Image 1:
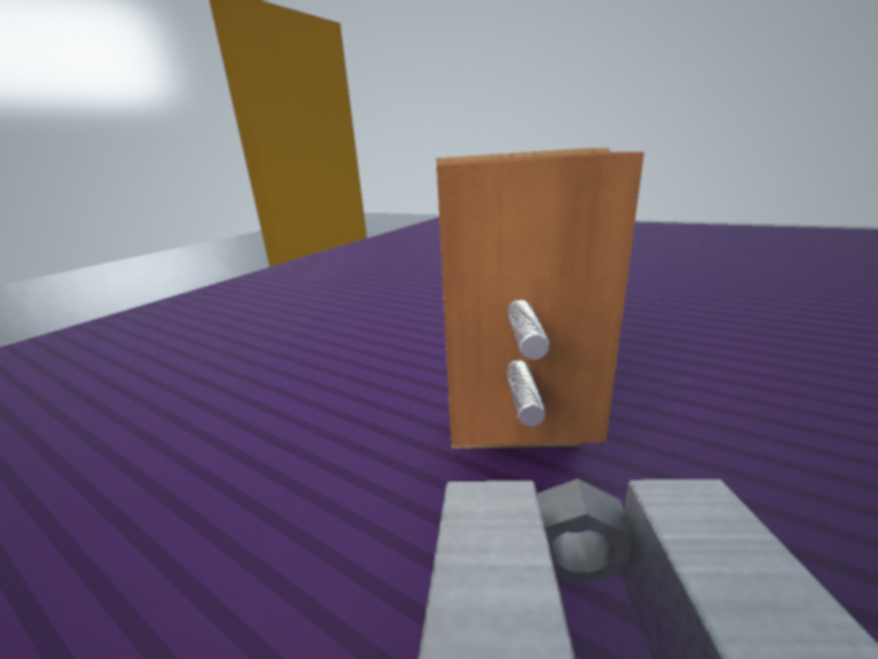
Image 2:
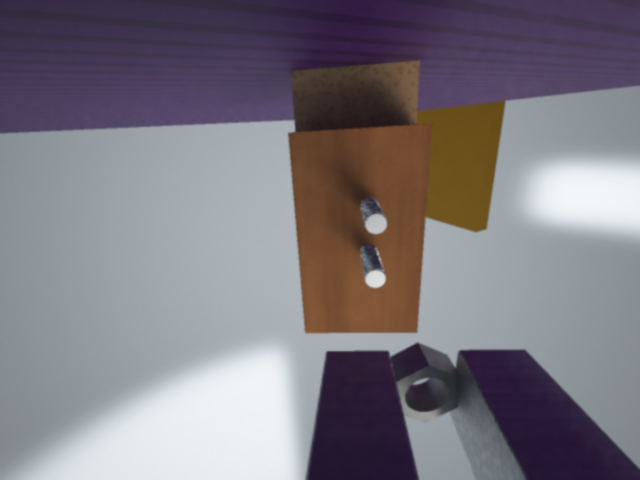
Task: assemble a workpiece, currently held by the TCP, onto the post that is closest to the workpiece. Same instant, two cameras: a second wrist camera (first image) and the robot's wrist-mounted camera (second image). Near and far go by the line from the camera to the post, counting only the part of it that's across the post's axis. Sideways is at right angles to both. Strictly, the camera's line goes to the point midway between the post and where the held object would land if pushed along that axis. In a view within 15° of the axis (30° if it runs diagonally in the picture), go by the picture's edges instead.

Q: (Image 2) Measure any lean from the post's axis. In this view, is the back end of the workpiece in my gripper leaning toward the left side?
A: No
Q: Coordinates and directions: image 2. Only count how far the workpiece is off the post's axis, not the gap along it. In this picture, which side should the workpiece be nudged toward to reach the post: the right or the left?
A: It should be nudged toward the left.
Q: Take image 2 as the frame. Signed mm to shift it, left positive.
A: 2.9 mm
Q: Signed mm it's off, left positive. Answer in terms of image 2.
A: -2.9 mm
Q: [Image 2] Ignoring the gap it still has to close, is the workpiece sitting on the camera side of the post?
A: Yes
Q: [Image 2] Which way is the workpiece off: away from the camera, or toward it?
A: toward
